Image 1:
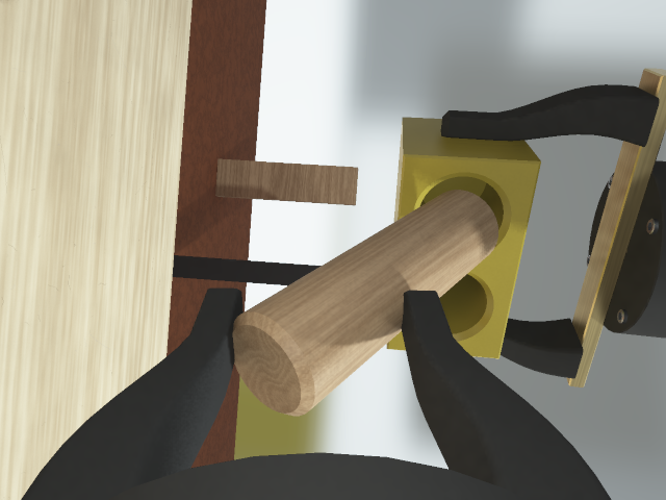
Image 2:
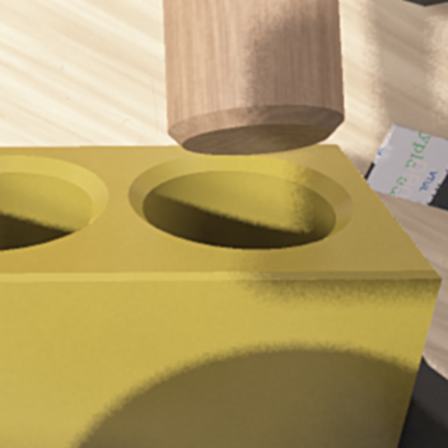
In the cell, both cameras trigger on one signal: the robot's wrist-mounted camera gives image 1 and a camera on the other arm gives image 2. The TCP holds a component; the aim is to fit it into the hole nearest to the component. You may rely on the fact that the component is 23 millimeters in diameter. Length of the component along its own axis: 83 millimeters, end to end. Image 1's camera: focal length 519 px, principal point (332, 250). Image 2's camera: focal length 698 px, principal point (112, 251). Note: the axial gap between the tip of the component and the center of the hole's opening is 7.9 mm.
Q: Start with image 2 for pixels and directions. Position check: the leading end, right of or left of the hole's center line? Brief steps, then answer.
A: Leading end at (254, 141), hole at (238, 195)
Gap along the axis ≈ 7.9 mm
Pushed straight in, it lands at (249, 195)
Its miss has a component of 10.7 px right
Scale that way ≈ 7.35 px/mm
Offset = 10.7 / 7.35 = 1.5 mm
Answer: right

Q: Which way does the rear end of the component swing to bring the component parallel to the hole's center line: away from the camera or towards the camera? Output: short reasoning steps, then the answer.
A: If it were straight, the component would be seen about 70° from end-on
It's seen about 102° from end-on
Its rear end leans 102 - 70 = 32° away from the camera, so its leading end points towards the camera
Answer: towards

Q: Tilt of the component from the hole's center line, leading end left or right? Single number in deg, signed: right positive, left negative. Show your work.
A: Leading end at (254, 141)
10 mm back along its center line: (251, 67)
If it were straight, that would be at (262, 65)
The difference has a component of 10.7 px left
At about 7.86 px/mm, that's 10.7 / 7.86 = 1.4 mm
Its rear end leans asin(1.4 / 10) = 8° that way, so its leading end points right
Answer: 8
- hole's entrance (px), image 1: (461, 218)
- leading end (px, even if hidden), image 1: (464, 224)
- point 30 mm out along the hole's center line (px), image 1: (472, 264)
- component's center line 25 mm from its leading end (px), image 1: (421, 255)
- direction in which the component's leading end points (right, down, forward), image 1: [0.64, -0.37, 0.68]
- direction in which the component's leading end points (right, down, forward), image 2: [0.03, 1.00, -0.06]
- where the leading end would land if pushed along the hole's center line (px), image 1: (461, 214)

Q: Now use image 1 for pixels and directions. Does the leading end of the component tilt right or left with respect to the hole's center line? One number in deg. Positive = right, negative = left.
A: 31
